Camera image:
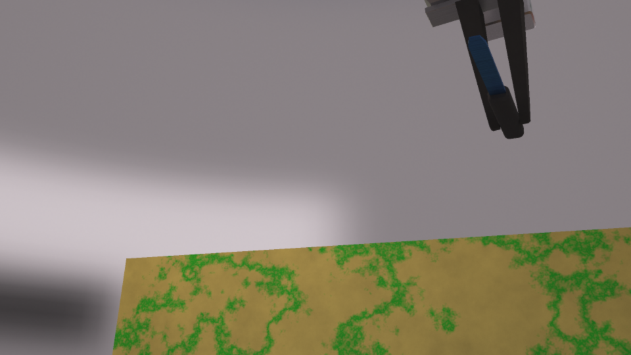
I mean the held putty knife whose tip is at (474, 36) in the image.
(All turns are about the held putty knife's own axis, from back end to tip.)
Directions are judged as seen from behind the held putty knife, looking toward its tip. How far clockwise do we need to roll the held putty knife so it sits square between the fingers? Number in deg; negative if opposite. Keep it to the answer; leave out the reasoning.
6
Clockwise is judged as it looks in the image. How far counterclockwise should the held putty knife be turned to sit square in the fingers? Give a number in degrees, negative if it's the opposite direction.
6
